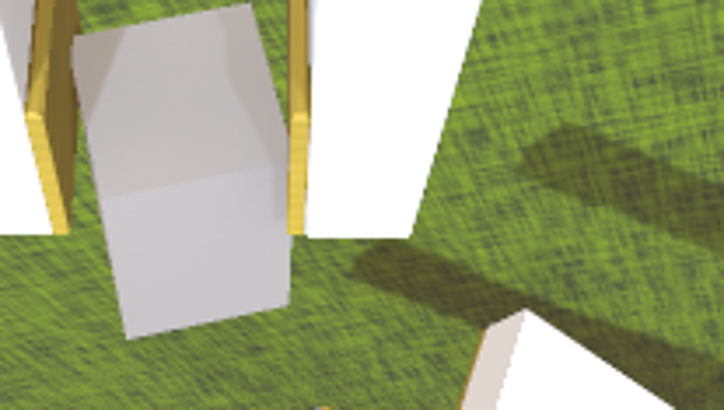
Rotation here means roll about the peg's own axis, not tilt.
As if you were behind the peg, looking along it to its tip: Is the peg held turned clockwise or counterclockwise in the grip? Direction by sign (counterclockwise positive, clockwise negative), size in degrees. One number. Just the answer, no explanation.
14
